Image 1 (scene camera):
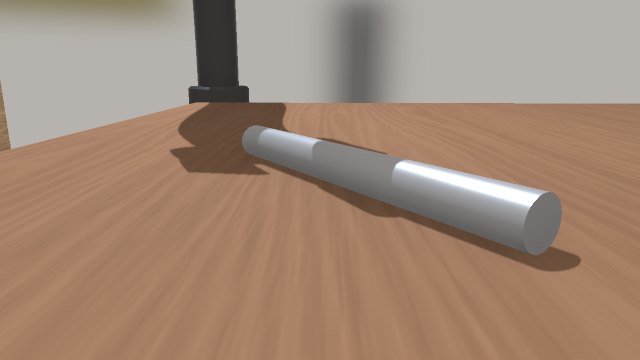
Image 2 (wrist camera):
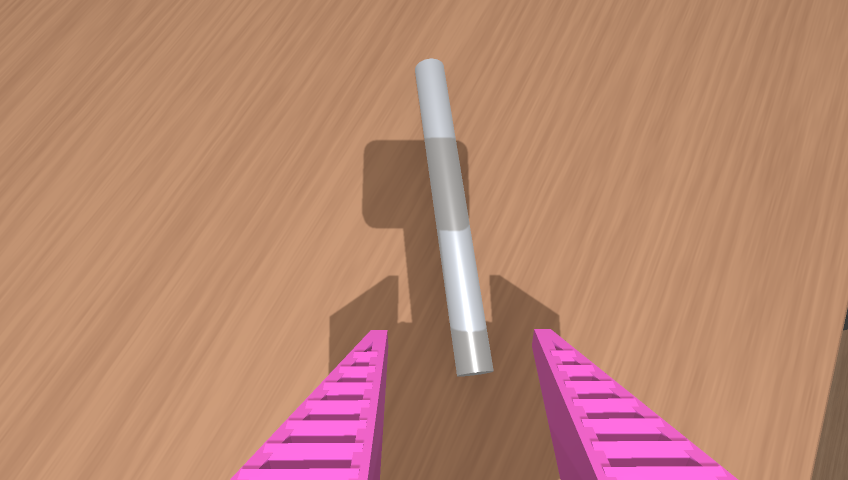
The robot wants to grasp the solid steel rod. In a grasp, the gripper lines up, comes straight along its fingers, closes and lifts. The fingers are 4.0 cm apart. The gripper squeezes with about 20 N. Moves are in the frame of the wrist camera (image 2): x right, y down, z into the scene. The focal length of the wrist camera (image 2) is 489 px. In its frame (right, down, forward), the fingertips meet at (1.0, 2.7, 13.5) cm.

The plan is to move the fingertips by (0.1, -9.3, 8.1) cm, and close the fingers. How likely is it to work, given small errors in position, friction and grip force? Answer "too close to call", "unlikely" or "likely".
unlikely

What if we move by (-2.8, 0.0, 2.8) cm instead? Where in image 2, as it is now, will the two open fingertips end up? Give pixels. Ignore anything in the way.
(310, 321) and (430, 320)

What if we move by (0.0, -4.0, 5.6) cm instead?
(398, 207) and (501, 206)

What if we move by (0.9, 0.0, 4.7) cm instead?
(420, 312) and (528, 312)

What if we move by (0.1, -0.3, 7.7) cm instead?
(403, 296) and (495, 295)
